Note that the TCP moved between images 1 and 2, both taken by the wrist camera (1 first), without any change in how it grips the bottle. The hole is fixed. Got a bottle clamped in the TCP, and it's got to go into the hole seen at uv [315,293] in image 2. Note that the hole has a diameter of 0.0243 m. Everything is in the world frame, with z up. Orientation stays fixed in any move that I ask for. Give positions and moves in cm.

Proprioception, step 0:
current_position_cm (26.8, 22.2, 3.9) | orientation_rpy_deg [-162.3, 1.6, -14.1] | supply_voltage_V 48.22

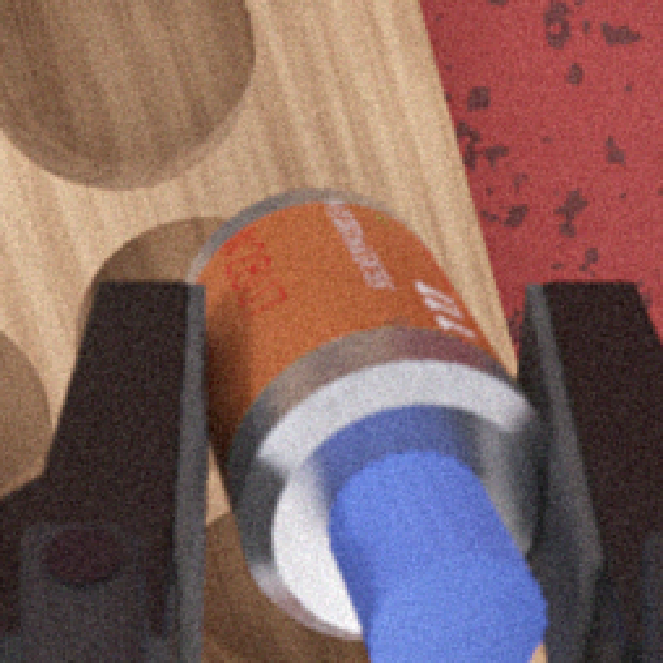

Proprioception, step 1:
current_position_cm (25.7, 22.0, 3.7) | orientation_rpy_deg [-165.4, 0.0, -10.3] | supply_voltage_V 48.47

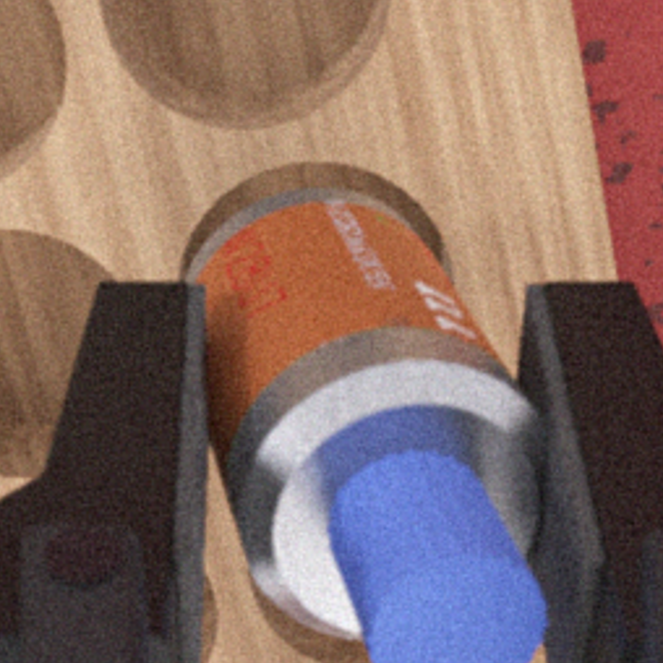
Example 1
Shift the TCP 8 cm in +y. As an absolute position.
(25.7, 30.0, 3.7)
